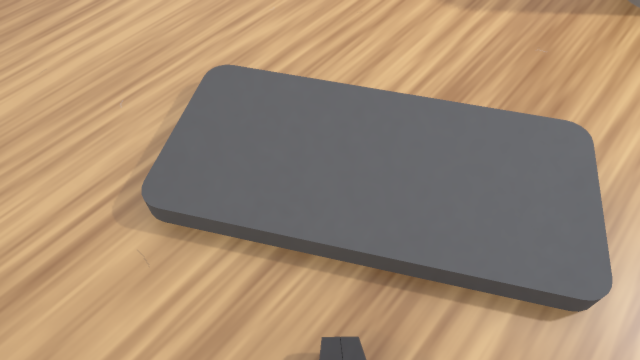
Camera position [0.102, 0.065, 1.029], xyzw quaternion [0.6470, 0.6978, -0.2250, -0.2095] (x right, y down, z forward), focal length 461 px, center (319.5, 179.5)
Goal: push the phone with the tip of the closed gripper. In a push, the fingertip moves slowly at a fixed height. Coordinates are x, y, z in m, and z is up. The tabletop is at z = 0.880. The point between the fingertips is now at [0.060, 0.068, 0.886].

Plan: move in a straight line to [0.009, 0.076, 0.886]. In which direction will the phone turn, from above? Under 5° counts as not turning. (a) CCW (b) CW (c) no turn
c

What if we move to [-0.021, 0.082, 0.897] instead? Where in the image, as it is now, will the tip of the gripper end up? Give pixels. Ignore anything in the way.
[387, 126]

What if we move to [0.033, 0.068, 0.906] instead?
[346, 235]

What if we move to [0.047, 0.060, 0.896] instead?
[319, 288]
